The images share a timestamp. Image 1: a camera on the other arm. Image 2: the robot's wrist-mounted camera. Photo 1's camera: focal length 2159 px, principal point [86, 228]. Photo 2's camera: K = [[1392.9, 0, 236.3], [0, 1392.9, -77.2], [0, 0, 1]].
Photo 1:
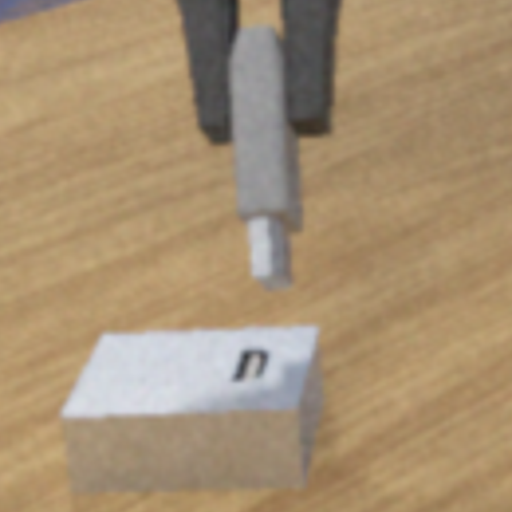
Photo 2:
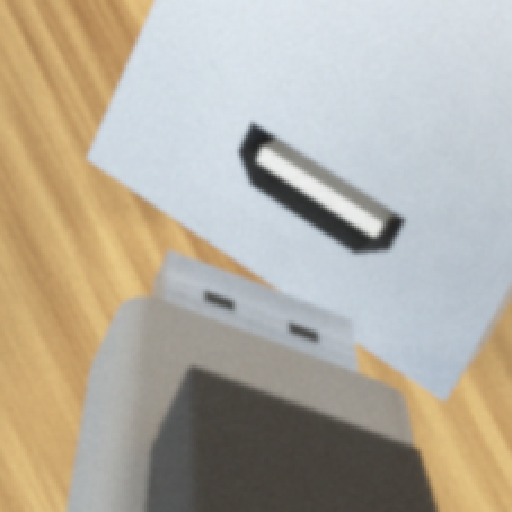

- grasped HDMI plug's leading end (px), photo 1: [274, 283]
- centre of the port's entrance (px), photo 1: [251, 364]
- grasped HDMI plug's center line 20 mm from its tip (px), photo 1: [267, 155]
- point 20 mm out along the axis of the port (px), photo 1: [240, 240]
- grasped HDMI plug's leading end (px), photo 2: [247, 308]
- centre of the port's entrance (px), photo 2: [314, 194]
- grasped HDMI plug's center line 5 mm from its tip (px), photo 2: [248, 349]
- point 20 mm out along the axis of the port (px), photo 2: [198, 282]
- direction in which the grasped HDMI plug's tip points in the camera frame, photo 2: [0.00, -0.30, 0.96]
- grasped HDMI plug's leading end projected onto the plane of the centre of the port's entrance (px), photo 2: [313, 252]
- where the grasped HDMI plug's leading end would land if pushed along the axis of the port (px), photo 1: [280, 358]
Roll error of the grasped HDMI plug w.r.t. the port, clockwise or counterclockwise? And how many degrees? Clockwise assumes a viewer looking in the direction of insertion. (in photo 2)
0°
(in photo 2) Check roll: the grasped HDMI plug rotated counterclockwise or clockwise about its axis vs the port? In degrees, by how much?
0°
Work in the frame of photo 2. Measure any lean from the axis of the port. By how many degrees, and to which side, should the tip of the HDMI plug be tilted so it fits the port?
25° to the right
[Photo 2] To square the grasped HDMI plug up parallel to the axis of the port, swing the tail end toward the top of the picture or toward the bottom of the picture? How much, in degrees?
10° up
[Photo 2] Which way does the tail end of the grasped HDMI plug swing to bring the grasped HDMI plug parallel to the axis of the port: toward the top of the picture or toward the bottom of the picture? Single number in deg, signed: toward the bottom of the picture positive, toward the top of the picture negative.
-10
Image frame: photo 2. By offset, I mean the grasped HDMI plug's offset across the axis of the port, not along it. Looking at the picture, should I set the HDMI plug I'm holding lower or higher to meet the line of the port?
higher
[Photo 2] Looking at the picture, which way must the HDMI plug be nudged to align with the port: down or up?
Up
